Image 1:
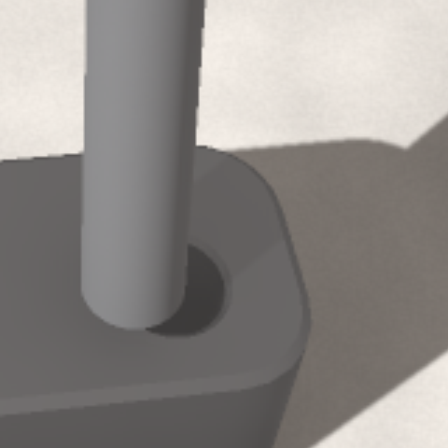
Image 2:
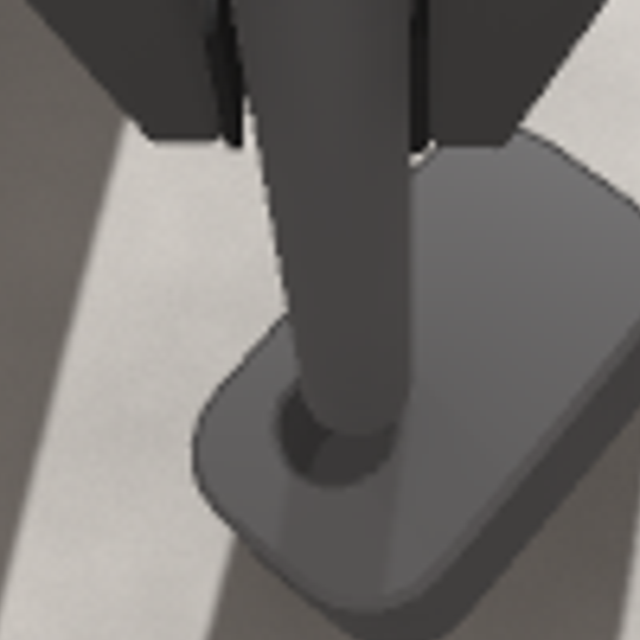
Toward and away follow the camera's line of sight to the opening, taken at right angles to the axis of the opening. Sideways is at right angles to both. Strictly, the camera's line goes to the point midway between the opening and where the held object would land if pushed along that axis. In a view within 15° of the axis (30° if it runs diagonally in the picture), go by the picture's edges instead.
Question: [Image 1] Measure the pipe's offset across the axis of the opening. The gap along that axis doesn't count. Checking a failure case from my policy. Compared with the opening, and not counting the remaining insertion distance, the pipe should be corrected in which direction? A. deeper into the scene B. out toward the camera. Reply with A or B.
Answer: A
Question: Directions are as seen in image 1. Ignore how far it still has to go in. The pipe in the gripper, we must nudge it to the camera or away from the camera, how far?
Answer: Away from the camera, 3 mm.
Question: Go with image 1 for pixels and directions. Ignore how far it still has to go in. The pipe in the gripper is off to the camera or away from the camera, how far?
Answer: To the camera, 3 mm.
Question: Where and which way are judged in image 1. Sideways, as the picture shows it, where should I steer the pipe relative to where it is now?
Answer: Further right
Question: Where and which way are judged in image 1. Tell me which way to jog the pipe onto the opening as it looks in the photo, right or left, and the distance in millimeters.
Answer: Right, 5 millimeters
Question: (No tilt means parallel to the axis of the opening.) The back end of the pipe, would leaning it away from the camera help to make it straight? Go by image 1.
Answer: No
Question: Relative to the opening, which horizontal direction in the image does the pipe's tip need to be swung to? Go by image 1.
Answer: Left
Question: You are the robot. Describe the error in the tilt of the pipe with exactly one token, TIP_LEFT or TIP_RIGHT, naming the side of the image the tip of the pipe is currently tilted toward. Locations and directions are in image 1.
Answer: TIP_RIGHT
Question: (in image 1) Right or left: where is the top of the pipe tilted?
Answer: left
